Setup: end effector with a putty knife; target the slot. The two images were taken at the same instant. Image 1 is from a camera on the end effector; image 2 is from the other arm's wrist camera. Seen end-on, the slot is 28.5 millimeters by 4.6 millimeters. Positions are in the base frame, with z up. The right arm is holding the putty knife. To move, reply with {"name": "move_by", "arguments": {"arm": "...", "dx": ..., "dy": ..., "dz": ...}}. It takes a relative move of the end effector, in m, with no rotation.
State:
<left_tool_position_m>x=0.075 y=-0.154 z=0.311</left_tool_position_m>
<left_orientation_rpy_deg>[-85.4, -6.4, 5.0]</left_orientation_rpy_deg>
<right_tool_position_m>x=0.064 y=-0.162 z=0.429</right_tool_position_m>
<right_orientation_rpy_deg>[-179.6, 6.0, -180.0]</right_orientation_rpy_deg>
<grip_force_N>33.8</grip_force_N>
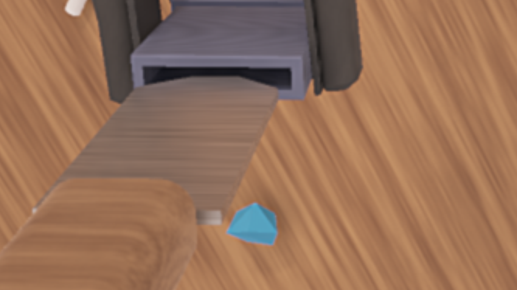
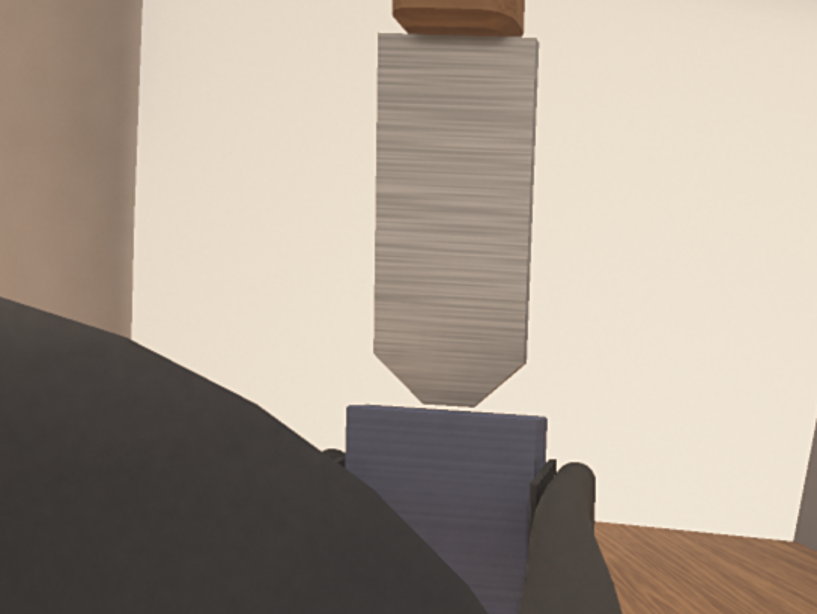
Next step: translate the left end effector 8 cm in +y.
{"name": "move_by", "arguments": {"arm": "left", "dx": 0.000, "dy": 0.080, "dz": 0.000}}
